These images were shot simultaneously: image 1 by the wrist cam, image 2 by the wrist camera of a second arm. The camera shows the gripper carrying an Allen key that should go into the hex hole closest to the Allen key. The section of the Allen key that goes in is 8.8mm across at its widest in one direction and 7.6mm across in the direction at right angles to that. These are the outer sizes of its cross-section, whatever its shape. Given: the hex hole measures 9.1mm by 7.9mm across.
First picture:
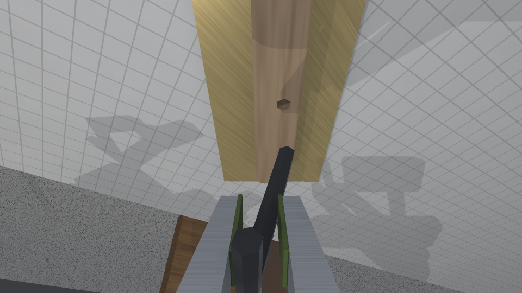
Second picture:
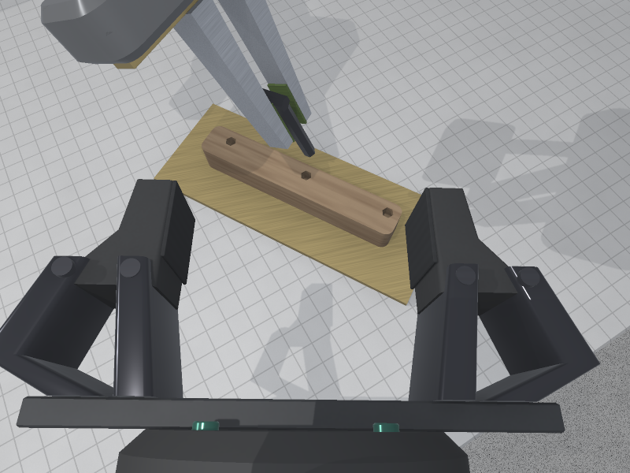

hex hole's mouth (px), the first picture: (283, 104)
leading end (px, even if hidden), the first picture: (287, 151)
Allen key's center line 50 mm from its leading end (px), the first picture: (262, 233)
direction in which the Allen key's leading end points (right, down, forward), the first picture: [0.26, -0.60, 0.76]
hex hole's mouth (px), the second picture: (306, 175)
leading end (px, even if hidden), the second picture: (309, 152)
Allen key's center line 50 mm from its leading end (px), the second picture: (288, 117)
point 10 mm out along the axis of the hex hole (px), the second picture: (305, 168)
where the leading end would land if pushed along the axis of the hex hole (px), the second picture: (310, 177)
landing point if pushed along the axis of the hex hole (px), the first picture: (283, 110)
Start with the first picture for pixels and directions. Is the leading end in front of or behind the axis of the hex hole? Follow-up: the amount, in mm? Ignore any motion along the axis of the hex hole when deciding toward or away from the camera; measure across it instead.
behind, 4.0 mm
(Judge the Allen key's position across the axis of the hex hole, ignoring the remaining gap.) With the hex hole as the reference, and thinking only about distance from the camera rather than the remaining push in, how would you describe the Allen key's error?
Further from the camera than the target
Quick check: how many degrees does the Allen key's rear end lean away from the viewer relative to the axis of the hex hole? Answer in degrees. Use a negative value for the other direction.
-10
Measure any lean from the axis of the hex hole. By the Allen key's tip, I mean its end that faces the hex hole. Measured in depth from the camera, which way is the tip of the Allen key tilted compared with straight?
Away from the camera
